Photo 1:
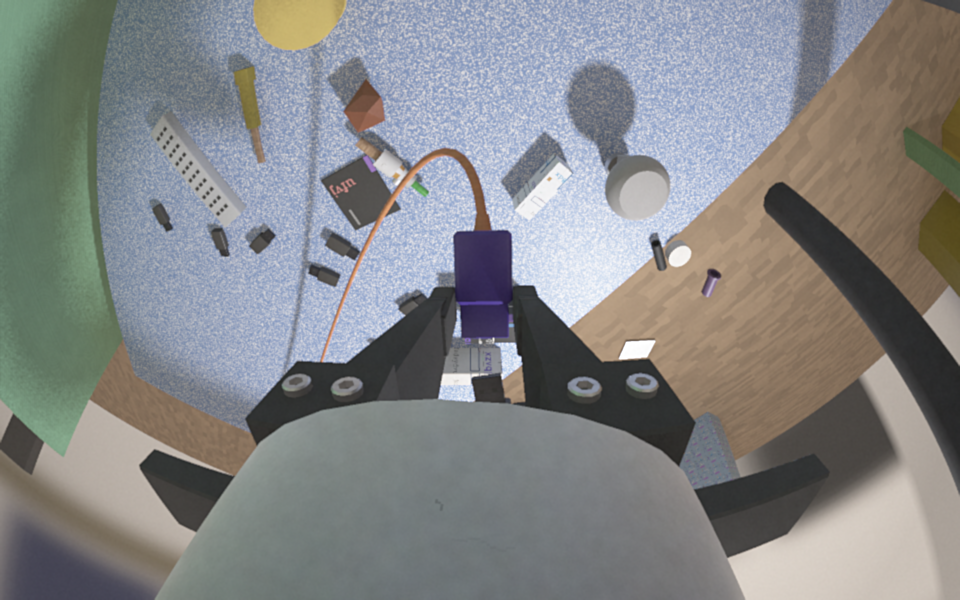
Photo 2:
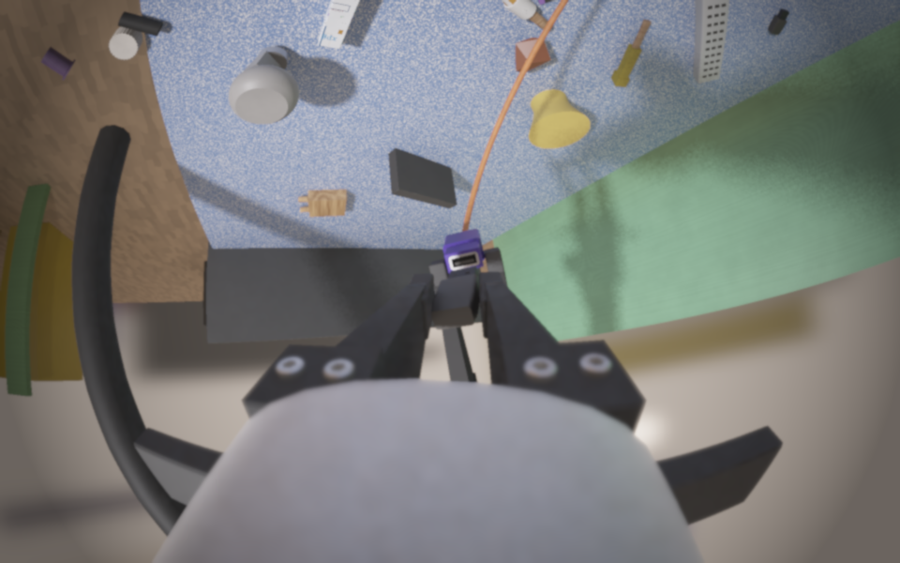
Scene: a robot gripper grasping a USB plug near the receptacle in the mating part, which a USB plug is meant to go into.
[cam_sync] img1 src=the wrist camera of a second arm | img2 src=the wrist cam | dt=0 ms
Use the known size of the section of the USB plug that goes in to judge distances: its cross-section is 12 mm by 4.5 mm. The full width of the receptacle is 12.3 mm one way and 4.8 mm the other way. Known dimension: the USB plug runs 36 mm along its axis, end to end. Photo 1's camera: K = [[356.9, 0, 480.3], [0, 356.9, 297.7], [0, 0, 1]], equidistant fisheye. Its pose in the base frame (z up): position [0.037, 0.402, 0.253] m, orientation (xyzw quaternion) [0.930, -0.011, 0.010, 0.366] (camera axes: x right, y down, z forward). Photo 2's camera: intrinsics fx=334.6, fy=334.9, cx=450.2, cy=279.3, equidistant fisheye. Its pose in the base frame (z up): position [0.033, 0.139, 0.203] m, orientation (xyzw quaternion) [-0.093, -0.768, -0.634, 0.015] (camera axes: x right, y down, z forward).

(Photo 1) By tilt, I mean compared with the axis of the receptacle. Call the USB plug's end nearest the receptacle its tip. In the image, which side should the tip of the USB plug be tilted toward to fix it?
Right
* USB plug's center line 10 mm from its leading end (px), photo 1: (490, 398)
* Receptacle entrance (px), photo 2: (464, 260)
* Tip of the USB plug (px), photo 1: (486, 376)
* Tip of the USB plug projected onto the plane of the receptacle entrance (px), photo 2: (464, 260)
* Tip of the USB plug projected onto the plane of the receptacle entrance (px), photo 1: (485, 334)
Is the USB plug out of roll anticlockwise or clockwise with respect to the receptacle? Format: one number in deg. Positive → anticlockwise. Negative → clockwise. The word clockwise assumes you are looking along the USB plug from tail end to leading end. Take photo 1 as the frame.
1
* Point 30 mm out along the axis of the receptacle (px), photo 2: (464, 282)
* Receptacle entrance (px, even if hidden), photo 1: (485, 334)
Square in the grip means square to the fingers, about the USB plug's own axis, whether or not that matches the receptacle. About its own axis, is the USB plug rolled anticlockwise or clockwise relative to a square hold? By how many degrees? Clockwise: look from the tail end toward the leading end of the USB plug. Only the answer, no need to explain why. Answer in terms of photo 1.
13 deg anticlockwise
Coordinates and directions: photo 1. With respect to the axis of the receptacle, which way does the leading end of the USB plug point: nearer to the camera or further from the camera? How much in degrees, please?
6 deg further
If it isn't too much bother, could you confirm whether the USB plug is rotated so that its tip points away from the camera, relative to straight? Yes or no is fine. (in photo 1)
Yes
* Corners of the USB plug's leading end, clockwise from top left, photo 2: (450, 270), (476, 265), (478, 274), (452, 279)
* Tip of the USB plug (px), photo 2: (464, 272)
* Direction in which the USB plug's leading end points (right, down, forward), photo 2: [0.15, -0.47, 0.87]
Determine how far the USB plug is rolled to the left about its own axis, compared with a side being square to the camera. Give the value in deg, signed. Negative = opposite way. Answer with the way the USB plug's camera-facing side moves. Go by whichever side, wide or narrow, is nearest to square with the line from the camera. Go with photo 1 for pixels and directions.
7
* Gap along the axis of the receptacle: 17.5 mm
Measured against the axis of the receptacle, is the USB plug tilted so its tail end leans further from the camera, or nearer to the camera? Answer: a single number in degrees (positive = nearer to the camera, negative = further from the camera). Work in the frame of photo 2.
-8
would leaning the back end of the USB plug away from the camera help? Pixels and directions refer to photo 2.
no
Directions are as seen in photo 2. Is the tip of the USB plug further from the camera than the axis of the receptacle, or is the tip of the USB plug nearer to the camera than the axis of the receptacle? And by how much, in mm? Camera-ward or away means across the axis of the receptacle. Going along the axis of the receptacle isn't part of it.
0.0 mm
